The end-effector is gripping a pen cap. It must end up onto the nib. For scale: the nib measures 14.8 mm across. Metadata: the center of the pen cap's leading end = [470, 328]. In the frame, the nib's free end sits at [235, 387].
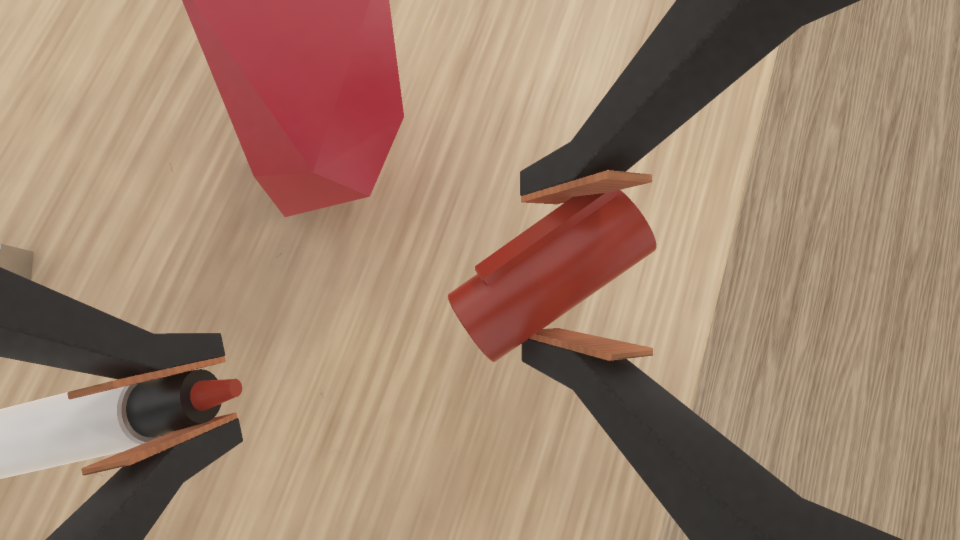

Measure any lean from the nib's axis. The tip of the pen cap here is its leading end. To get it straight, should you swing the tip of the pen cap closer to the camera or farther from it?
farther

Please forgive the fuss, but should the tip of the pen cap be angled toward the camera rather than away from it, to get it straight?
No

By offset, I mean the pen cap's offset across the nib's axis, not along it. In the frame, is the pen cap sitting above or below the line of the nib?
Above

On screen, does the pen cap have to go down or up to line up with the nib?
Down

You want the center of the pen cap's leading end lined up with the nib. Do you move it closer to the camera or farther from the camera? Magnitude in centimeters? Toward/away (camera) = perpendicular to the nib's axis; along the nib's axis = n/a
0.8 cm closer

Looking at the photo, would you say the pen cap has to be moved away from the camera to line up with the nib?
No

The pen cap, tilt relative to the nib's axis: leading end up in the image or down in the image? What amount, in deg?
21° down

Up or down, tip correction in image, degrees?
Up 21°

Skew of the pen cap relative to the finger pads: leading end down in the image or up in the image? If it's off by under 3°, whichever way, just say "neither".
Down

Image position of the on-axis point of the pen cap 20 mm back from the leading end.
[538, 281]

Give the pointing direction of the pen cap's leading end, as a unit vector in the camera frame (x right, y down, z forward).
[-0.82, 0.58, 0.04]

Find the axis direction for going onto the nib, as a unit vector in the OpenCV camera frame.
[-0.96, 0.25, 0.16]

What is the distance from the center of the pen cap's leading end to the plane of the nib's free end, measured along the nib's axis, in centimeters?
5.9

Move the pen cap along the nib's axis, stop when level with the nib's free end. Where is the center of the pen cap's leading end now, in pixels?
[257, 379]

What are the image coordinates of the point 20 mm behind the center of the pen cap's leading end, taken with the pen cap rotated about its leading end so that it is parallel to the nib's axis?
[551, 308]
